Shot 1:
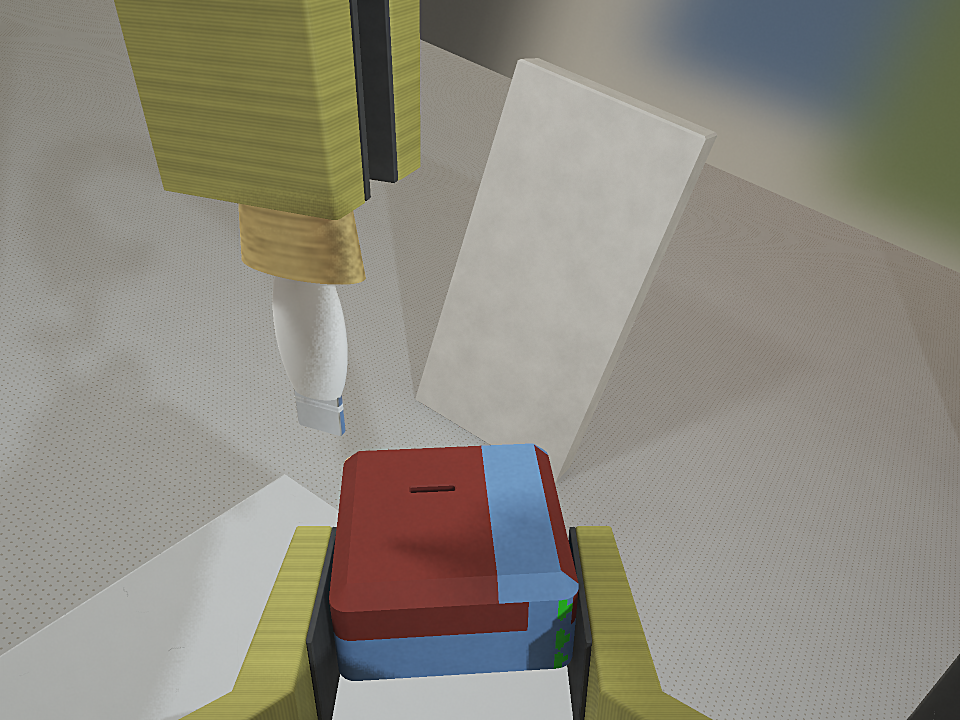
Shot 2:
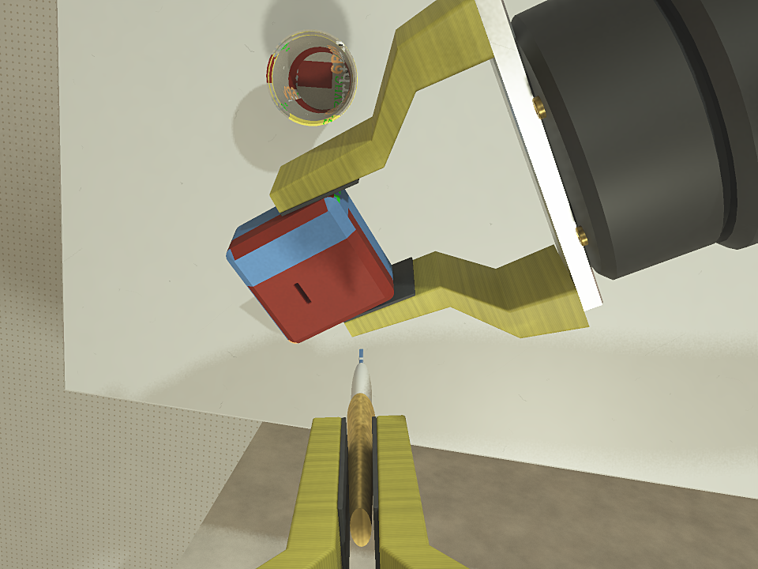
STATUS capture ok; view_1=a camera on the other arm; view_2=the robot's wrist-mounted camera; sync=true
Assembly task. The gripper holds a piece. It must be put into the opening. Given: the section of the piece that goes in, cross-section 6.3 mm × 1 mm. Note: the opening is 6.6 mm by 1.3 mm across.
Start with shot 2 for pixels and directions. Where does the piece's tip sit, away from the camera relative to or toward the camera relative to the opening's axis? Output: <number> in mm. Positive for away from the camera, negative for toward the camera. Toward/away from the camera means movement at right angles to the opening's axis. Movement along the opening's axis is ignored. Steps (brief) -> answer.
Shot 2: leading end at [361, 359], opening at [302, 293]
Shot 1: leading end at [322, 428], opening at [432, 488]
Let g be the gap along the axis, d the offset away from shot 2's camera, and s the offset to the right in shot 2
s ≈ 15.7 mm
In shot 2 it looks 12.9 mm out along the axis: 0.52 g + 0.85 d - 0.08 s = 12.9
In shot 1 it looks 7.9 mm out along the axis: 0.76 g + 0.37 d - 0.53 s = 7.9
Solving: g = 18.8 mm, d = 5.1 mm
Final answer: +5.1

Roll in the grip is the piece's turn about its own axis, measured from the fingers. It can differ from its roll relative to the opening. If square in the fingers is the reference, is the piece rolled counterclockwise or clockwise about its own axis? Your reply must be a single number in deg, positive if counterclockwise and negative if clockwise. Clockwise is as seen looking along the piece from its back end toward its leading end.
0

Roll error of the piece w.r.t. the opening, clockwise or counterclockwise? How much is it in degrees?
Clockwise, 28°

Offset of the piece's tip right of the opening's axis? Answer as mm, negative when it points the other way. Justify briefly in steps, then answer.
Leading end at [361, 359], opening at [302, 293]
Gap along the axis ≈ 18.8 mm
Pushed straight in, it lands at [362, 316]
Its miss has a component of 61.3 px right
Scale that way ≈ 3.9 px/mm
Offset = 61.3 / 3.9 = 15.7 mm
Final answer: +15.7
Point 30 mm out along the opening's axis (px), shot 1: [425, 307]
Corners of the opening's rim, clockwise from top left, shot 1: [410, 486], [454, 484], [455, 490], [410, 492]
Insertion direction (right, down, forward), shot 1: [0.00, 0.85, 0.52]
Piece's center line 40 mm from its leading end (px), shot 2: [360, 492]
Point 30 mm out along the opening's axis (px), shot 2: [290, 365]
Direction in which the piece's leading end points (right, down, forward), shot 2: [-0.02, -0.50, 0.87]
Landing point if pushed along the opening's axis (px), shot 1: [335, 540]
